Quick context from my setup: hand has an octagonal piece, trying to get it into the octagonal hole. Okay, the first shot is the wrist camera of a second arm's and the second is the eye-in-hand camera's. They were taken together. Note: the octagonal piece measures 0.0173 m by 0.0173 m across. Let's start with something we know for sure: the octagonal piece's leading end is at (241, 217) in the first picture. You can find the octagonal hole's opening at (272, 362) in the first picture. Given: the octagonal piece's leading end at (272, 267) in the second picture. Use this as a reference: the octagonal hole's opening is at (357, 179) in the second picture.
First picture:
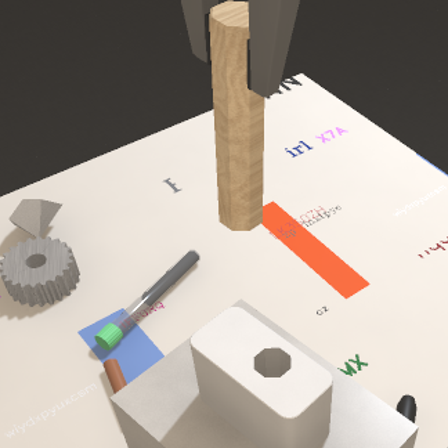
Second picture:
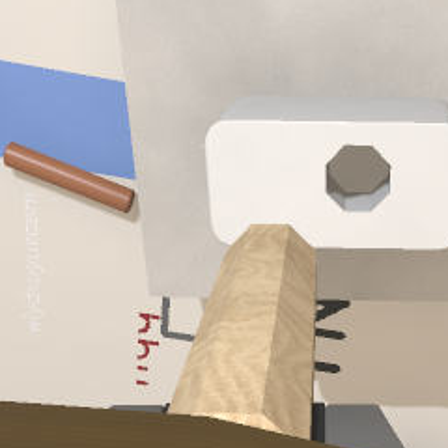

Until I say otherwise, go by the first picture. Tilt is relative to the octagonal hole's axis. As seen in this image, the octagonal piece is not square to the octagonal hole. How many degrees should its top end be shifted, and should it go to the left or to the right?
3 degrees, to the left
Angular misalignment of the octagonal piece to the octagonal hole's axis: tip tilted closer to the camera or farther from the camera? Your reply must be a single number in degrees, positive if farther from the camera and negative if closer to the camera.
+1
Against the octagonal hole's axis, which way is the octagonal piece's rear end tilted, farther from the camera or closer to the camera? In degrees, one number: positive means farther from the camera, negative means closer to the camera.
-1
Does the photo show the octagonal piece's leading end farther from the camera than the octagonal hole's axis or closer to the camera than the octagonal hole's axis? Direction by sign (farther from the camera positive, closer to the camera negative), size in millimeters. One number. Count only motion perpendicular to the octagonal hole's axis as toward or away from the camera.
+12.1
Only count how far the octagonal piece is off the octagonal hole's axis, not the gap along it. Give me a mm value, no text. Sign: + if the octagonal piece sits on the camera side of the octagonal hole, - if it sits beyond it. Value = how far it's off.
-12.1
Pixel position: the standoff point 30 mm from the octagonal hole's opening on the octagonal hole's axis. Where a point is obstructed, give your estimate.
(270, 323)
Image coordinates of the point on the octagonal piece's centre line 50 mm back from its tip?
(239, 111)
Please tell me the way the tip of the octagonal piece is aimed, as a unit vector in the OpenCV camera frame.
[-0.10, 0.62, 0.78]
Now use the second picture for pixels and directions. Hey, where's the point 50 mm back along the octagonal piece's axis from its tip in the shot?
(254, 365)
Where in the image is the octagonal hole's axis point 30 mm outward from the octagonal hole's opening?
(356, 205)
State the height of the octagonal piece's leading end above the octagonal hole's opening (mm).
83.7 mm
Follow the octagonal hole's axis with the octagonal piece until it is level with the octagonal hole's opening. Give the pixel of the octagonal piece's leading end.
(302, 174)
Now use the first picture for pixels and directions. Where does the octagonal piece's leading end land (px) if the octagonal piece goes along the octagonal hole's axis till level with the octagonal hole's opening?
(251, 344)
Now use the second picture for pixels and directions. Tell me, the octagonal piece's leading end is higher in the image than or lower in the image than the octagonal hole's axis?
Higher
